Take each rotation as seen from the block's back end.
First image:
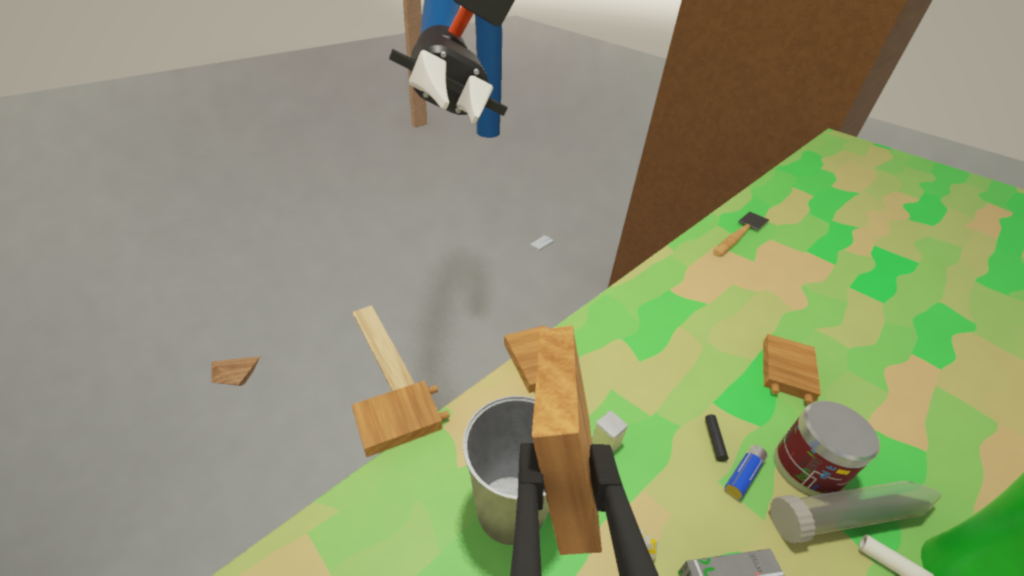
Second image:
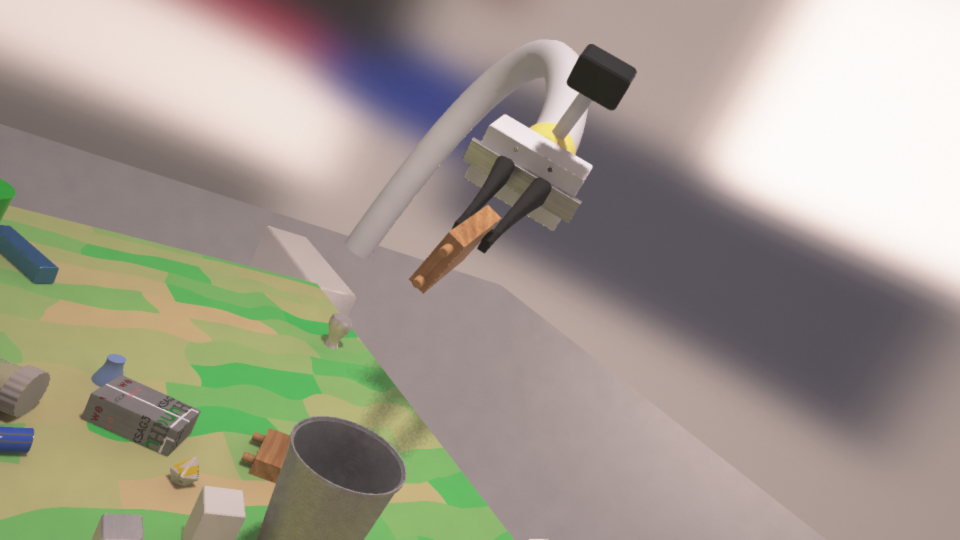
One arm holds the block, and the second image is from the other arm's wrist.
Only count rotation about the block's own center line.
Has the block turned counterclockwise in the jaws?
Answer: yes

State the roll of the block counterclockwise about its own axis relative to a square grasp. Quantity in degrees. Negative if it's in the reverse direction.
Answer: 12
